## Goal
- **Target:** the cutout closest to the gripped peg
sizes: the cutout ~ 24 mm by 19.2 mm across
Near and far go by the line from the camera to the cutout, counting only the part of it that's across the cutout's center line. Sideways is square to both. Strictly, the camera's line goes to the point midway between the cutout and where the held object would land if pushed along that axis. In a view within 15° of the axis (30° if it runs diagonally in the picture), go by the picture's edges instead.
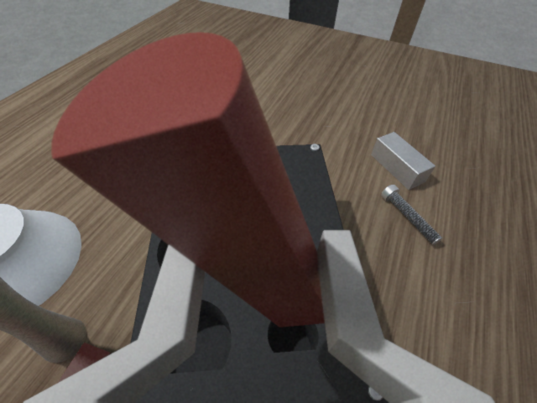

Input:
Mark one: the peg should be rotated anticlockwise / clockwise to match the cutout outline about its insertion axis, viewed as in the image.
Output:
anticlockwise
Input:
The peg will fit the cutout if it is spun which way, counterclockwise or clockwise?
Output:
counterclockwise
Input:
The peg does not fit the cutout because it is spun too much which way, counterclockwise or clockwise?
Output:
clockwise
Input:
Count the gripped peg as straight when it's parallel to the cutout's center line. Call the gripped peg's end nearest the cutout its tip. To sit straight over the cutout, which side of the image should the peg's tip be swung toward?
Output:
Left
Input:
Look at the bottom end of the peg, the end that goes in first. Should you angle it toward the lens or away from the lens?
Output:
toward
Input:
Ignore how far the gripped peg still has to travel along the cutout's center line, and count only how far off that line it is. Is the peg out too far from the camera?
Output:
No
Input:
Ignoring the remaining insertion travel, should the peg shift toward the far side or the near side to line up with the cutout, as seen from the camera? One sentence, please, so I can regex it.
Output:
It should shift toward the far side.
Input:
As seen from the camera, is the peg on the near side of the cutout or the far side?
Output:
near
